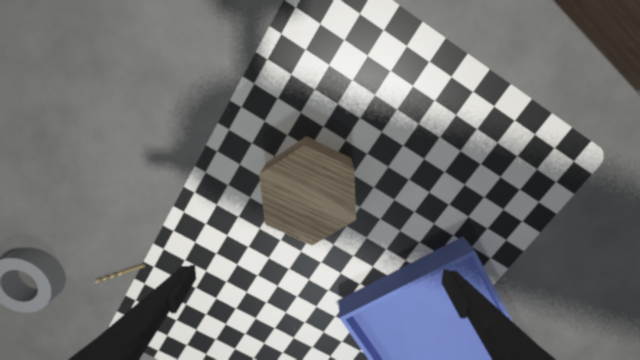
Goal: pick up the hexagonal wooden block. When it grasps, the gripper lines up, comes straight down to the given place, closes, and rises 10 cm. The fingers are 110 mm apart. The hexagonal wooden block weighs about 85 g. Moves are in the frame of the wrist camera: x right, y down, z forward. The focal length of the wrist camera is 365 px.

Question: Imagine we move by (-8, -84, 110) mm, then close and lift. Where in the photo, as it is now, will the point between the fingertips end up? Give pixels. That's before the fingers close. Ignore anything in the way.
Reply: (308, 123)

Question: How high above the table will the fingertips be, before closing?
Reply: 19 mm

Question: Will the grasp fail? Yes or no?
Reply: Yes

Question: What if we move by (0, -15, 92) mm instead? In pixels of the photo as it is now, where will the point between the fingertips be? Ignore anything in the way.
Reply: (319, 218)

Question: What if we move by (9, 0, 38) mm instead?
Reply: (336, 256)

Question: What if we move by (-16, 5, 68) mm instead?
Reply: (293, 254)

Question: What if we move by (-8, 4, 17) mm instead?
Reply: (302, 273)

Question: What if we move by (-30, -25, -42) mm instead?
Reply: (229, 231)

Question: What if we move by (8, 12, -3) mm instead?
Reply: (336, 302)

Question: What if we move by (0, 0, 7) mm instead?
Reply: (318, 270)
